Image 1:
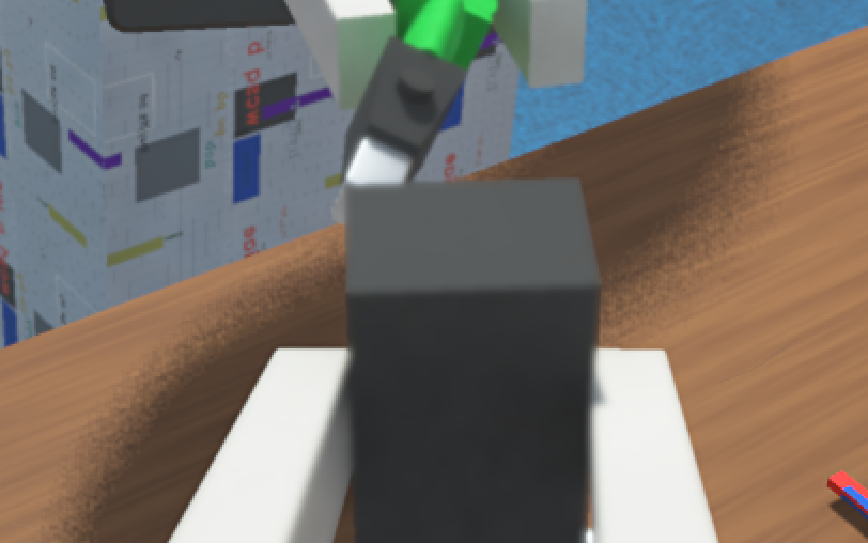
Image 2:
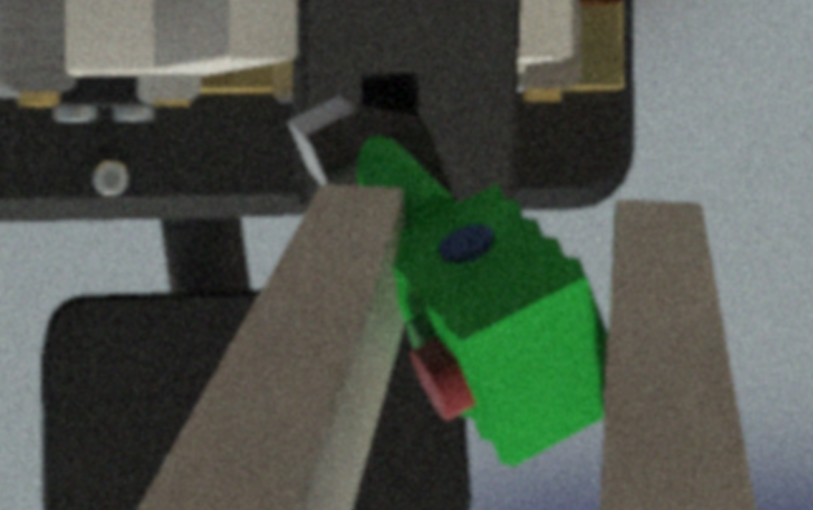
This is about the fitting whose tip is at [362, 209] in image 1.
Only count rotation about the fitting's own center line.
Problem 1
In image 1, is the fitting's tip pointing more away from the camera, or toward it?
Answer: toward

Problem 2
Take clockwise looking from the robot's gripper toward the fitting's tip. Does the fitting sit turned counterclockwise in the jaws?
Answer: yes

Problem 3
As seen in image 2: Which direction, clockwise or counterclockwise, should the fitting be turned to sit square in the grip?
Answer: clockwise
